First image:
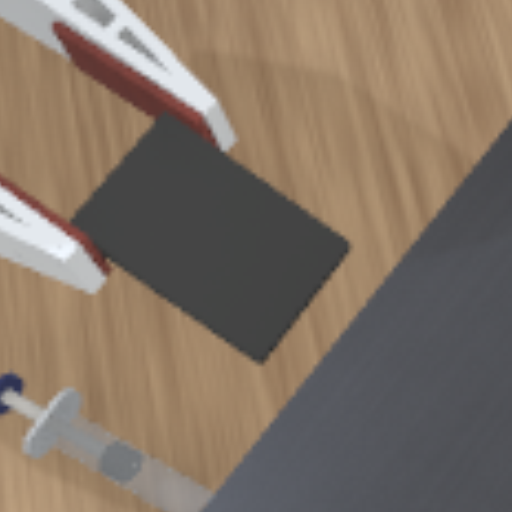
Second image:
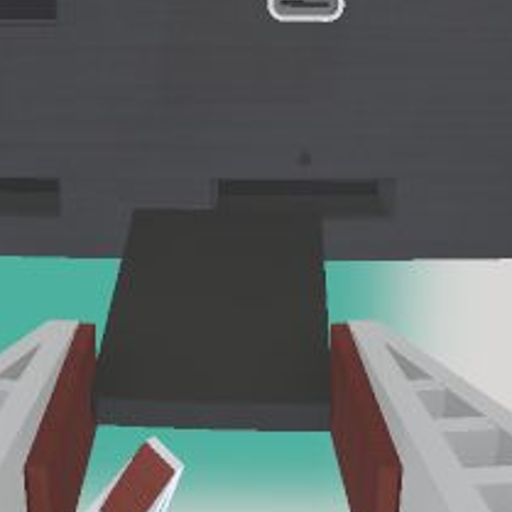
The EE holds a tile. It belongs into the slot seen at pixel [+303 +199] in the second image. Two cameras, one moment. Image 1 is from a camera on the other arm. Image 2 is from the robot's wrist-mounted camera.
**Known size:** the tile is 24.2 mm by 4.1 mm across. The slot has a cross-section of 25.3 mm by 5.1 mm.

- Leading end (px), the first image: (307, 304)
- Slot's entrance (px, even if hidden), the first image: (404, 291)
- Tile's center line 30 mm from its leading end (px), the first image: (152, 195)
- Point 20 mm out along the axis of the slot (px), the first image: (308, 232)
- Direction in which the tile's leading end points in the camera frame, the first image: [0.81, 0.58, 0.06]
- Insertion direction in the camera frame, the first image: [0.83, 0.49, -0.25]
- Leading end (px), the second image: (227, 222)
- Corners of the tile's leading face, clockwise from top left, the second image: (134, 207), (321, 210), (320, 236), (135, 233)
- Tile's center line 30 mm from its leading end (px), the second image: (213, 373)
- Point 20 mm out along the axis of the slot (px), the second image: (312, 234)
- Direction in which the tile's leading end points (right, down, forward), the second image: [0.06, -0.44, 0.90]
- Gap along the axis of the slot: 11.7 mm
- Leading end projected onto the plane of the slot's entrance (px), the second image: (229, 202)
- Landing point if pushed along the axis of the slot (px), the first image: (364, 340)
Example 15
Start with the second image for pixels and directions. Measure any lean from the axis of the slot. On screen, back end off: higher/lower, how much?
Lower, 18°
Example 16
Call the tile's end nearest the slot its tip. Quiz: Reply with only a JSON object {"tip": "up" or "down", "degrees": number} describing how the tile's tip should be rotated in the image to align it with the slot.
{"tip": "down", "degrees": 18}
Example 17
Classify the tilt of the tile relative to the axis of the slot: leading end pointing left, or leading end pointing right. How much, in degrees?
Right, 1 degree
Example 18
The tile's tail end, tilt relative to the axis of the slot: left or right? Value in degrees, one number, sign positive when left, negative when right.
1
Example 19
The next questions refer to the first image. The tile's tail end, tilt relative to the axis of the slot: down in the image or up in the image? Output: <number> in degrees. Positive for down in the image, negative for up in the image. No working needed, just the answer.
-3
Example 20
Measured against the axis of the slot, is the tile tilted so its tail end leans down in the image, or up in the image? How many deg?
Up, 3 degrees
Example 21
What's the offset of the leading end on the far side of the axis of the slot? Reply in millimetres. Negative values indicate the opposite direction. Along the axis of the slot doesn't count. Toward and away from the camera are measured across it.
-3.3
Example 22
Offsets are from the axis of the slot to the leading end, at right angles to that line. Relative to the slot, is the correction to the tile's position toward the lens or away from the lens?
Away from the lens
